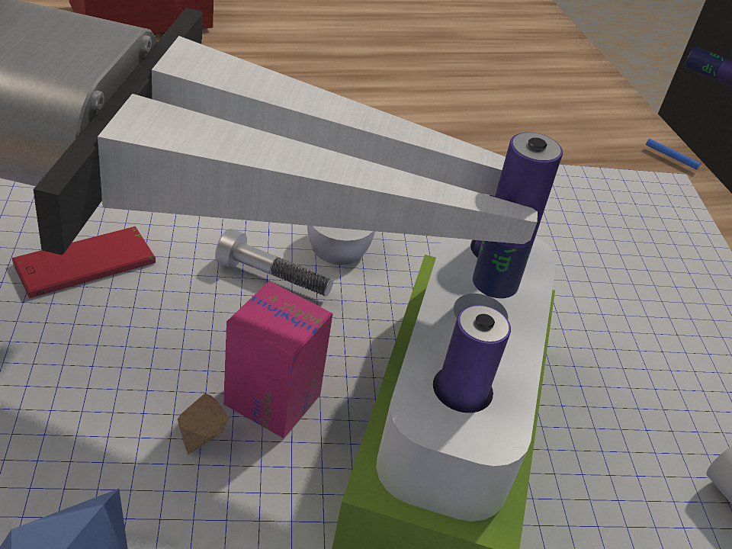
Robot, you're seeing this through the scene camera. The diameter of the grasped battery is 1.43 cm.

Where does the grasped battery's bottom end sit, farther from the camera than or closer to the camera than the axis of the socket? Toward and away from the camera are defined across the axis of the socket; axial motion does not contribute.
Farther
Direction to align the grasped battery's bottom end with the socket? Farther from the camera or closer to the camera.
Closer
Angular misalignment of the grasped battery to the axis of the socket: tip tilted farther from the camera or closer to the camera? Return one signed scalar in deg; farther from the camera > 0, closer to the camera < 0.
+1
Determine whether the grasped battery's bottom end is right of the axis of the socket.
Yes
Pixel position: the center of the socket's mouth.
(480, 312)
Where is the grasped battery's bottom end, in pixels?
(495, 283)
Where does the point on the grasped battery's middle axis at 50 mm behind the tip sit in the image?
(536, 146)
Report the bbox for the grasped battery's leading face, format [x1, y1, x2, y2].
[472, 267, 518, 299]
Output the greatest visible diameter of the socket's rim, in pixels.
56 px
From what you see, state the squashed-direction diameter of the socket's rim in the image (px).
37 px
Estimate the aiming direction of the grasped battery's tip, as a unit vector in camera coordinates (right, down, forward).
[-0.12, 0.73, 0.67]
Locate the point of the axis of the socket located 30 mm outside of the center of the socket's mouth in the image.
(504, 238)
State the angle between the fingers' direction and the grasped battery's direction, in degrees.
88 degrees
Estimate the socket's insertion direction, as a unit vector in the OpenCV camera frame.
[-0.14, 0.74, 0.66]
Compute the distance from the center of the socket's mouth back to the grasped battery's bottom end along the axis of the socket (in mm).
9.3 mm
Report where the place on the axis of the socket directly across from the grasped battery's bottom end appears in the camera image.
(487, 290)
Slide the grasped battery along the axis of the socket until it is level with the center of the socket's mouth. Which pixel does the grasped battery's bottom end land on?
(488, 304)
